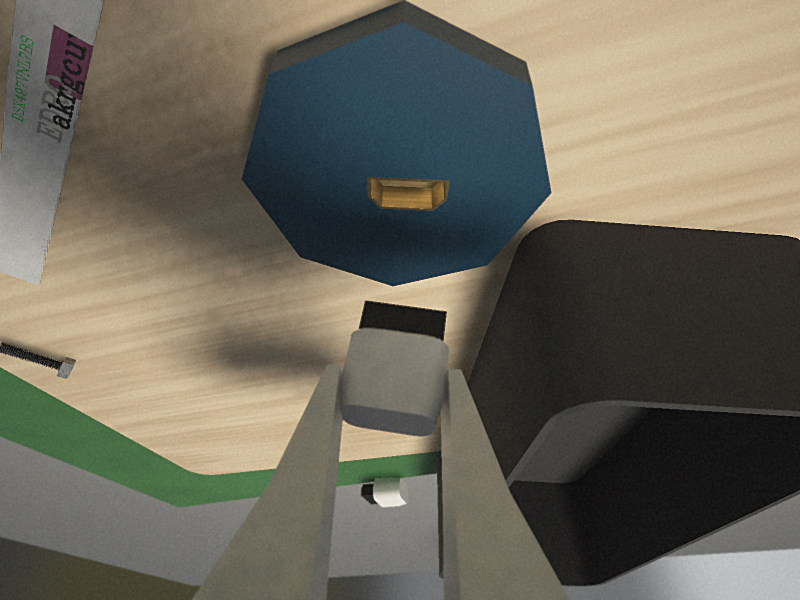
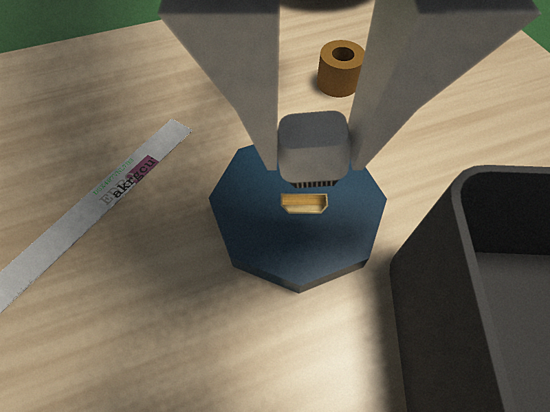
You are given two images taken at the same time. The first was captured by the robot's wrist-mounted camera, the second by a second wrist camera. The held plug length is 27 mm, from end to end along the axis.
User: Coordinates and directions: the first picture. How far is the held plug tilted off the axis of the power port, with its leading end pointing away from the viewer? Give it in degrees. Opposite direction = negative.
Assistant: -4
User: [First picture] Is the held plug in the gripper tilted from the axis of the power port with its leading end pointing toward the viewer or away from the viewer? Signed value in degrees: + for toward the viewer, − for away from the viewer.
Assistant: +4
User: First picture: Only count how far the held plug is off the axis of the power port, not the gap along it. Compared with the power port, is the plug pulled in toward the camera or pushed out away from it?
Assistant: Pushed out
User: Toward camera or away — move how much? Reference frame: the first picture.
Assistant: 8.9 mm toward the camera.
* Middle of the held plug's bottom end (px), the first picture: (405, 314)
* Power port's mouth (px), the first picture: (407, 194)
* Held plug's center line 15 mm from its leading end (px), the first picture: (395, 371)
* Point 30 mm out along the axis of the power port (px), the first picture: (405, 280)
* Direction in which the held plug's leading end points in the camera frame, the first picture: [0.15, -0.82, 0.56]
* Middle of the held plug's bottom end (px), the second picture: (313, 177)
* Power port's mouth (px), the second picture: (304, 203)
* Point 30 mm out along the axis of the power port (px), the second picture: (310, 162)
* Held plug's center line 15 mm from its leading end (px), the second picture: (313, 152)
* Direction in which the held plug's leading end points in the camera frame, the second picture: [0.12, 0.43, 0.89]
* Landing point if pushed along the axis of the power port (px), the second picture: (306, 221)
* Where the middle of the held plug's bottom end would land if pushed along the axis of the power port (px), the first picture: (407, 220)
